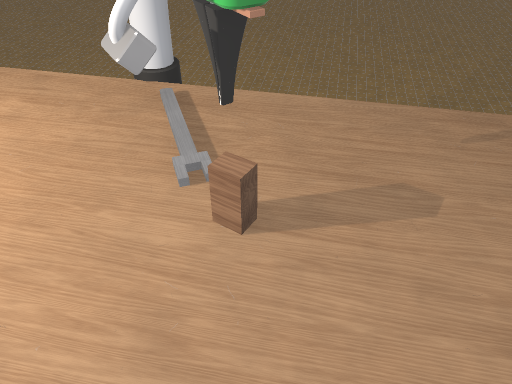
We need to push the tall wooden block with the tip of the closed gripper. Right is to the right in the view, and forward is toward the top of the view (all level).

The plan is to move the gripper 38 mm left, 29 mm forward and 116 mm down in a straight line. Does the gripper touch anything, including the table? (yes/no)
yes
